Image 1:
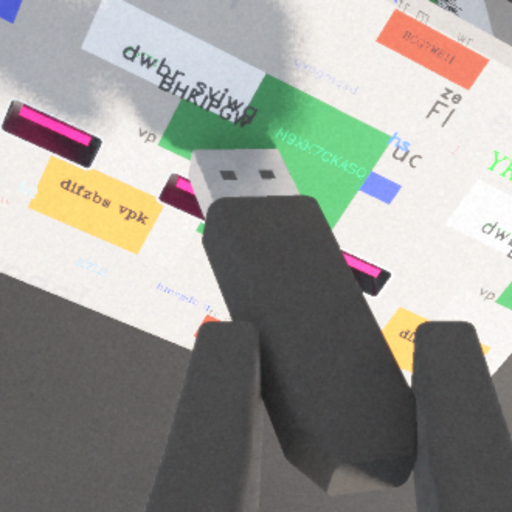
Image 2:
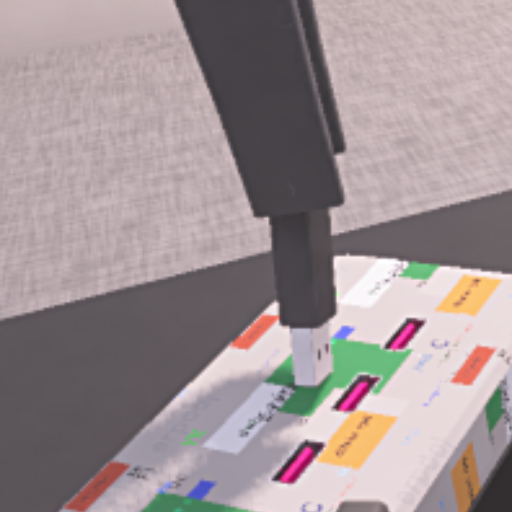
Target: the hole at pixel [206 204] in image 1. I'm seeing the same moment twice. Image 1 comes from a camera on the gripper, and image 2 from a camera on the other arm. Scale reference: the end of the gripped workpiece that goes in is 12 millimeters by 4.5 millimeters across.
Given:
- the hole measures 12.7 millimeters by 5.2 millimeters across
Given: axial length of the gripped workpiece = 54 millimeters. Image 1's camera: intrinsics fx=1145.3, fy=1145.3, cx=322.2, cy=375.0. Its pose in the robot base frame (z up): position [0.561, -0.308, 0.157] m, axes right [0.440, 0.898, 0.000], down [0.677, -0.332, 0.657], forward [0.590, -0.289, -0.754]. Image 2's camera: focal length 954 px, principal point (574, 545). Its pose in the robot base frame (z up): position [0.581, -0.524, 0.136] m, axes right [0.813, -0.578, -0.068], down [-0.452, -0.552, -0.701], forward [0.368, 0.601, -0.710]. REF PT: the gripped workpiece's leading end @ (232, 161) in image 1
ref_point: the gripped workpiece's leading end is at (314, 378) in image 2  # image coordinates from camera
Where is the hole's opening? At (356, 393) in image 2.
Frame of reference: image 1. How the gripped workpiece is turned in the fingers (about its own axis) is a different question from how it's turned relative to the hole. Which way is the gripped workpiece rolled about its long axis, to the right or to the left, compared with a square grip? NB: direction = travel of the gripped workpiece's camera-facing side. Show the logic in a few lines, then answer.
Across its leading end, its midline runs from (189, 162) to (275, 161)
Square in the fingers, that would run from (189, 171) to (275, 152)
So it's rolled about 13° to the right
Answer: Right
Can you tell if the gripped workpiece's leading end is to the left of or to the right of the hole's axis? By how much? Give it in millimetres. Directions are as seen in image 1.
Right, 2.9 mm
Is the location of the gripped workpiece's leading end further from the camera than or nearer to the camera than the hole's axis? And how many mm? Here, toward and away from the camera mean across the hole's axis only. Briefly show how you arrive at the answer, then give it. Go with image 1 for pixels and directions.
Image 1: leading end at (232, 161), hole at (206, 204)
Image 2: leading end at (314, 378), hole at (356, 393)
Let g be the gap along the axis, d the offset away from image 1's camera, and s the offset to the right in image 1
s ≈ 2.9 mm
In image 1 it looks -6.1 mm out along the axis: 0.54 g + 0.84 d - 0.01 s = -6.1
In image 2 it looks 5.0 mm out along the axis: 0.83 g - 0.18 d + 0.53 s = 5.0
Solving: g = 2.3 mm, d = -8.7 mm
Answer: Nearer, 8.7 mm
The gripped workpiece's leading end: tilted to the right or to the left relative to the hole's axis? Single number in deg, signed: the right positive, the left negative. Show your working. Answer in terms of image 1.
Leading end at (232, 161)
50 mm back along its center line: (359, 449)
If it were straight, that would be at (203, 418)
The difference has a component of 163.3 px to the right
At about 9.61 px/mm, that's 163.3 / 9.61 = 17.0 mm
Its rear end leans asin(17.0 / 50) = 20° that way, so its leading end points to the left
Answer: -20
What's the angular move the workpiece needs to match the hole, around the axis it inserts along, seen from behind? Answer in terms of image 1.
17 degrees clockwise
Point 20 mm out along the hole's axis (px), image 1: (194, 290)
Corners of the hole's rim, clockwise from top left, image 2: (359, 374), (381, 377), (352, 413), (329, 409)
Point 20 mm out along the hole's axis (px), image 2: (332, 308)
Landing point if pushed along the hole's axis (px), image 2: (317, 387)
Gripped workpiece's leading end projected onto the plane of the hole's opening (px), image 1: (233, 153)
